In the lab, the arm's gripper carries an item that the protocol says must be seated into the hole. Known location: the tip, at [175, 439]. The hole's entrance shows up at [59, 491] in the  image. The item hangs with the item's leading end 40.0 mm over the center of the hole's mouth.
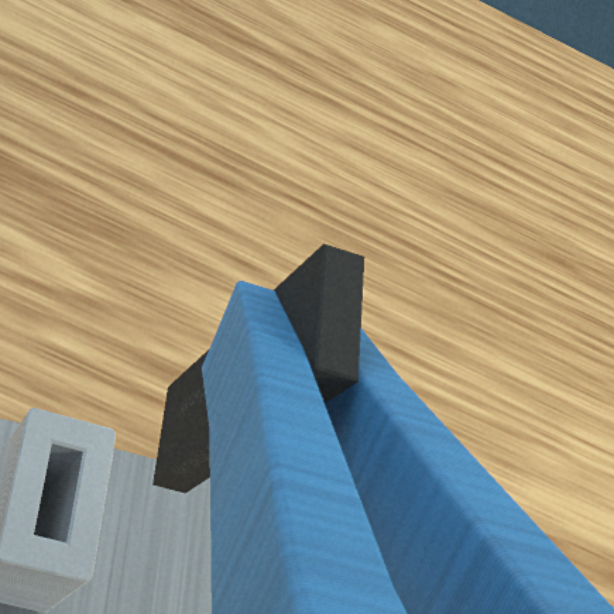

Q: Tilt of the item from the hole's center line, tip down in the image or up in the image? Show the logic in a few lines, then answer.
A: Tip at [175, 439]
50 mm back along its center line: [275, 361]
If it were straight, that would be at [277, 347]
The difference has a component of 14.1 px down in the image
At about 5.48 px/mm, that's 14.1 / 5.48 = 2.6 mm
Its back end leans asin(2.6 / 50) = 3° that way, so its tip points up in the image
Answer: Up
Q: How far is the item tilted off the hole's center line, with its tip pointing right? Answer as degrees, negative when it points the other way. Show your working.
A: Tip at [175, 439]
50 mm back along its center line: [275, 361]
If it were straight, that would be at [277, 347]
The difference has a component of 2.8 px left
At about 5.39 px/mm, that's 2.8 / 5.39 = 0.5 mm
Its back end leans asin(0.5 / 50) = 1° that way, so its tip points right
Answer: 1
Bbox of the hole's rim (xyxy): [34, 442, 83, 542]
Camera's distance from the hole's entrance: 26.0 cm
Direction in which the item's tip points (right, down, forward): [-0.32, 0.48, 0.82]
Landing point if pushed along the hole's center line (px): [117, 492]
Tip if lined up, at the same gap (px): [111, 437]
